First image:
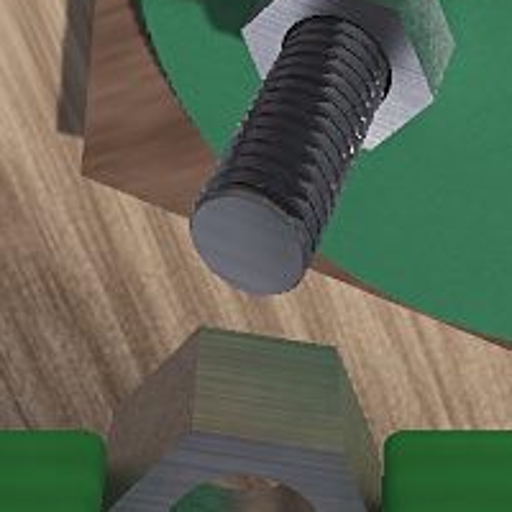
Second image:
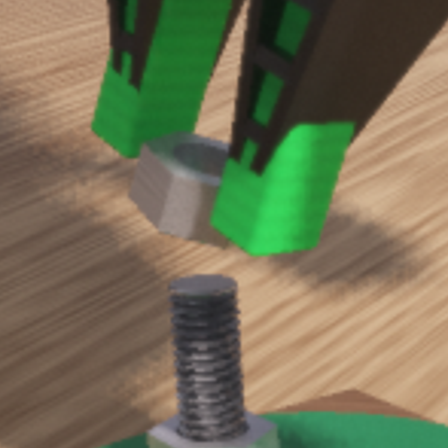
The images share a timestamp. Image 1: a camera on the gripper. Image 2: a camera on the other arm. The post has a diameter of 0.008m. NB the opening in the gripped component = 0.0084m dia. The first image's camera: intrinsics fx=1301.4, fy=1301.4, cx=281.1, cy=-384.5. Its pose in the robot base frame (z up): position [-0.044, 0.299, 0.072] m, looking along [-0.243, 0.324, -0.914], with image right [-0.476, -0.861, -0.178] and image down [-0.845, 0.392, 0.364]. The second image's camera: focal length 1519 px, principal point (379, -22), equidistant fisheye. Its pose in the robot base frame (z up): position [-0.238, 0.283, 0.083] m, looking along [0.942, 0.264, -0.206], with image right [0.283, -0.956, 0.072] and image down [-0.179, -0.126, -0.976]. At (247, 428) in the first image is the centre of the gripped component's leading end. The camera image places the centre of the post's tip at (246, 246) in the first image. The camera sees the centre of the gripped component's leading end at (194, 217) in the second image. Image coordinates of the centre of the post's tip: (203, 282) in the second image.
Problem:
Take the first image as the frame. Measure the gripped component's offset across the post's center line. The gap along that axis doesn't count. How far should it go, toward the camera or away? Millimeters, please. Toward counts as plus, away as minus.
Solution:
+2.0 mm
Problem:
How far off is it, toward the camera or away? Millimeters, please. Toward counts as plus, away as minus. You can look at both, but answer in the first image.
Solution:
-2.0 mm
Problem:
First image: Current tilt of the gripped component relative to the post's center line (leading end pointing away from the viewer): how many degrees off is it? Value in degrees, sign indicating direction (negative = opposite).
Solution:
13
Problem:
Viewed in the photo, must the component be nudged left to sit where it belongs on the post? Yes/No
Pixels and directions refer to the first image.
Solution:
Yes
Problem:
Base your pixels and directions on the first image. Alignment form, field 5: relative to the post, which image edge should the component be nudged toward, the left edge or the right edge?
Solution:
Left edge
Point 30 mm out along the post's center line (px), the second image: (188, 13)
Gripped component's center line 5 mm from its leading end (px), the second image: (206, 175)
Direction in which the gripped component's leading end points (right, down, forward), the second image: [-0.29, 0.93, 0.23]
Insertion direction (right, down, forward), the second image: [0.03, 1.00, 0.07]
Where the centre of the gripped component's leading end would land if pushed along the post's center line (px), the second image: (199, 294)
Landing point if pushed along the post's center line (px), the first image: (299, 303)
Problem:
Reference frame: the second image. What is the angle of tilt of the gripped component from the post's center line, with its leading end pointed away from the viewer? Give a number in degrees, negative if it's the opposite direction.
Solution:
12
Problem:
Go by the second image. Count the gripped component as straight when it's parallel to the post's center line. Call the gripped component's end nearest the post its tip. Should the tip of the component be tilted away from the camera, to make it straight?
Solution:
No
